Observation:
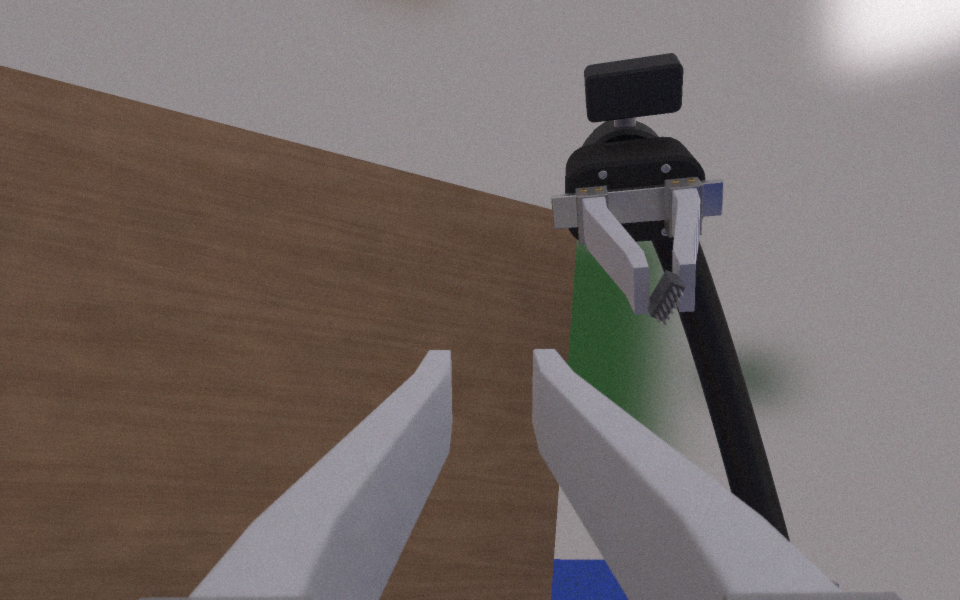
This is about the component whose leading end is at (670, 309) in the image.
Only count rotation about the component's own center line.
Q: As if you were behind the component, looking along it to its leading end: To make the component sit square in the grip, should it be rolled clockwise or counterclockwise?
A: clockwise

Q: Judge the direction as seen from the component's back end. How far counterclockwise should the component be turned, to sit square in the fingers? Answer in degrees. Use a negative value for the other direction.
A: -29

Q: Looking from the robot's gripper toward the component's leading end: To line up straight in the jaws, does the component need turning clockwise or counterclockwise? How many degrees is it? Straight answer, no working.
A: 29° clockwise

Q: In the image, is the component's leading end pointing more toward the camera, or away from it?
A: toward

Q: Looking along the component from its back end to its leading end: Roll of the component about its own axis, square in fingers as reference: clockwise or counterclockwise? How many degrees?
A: 29° counterclockwise
